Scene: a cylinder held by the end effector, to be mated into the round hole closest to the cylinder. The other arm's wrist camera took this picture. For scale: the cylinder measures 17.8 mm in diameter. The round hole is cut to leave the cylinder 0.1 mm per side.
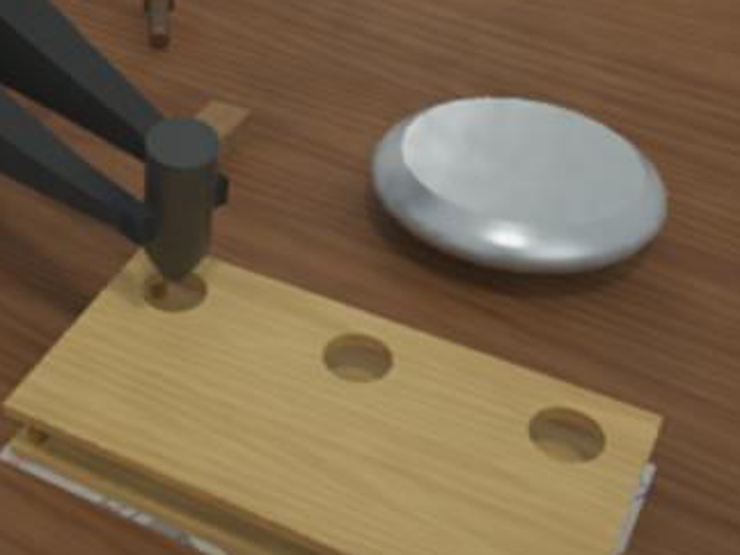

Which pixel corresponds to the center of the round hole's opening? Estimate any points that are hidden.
[174, 290]
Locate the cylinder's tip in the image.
[174, 270]
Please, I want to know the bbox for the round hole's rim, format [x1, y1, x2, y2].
[141, 268, 207, 312]
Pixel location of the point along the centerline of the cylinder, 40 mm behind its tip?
[181, 161]
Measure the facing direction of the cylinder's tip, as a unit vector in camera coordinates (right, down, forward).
[-0.01, 0.61, 0.79]
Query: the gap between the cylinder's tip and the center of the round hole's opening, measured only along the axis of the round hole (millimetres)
7.2 mm
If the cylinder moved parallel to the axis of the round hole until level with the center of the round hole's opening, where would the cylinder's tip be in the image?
[174, 290]
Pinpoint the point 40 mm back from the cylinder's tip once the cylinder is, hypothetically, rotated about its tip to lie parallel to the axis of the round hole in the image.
[173, 147]
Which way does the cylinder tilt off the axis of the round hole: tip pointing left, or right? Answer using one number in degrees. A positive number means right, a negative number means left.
-3
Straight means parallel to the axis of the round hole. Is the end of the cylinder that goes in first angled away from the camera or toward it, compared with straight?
away
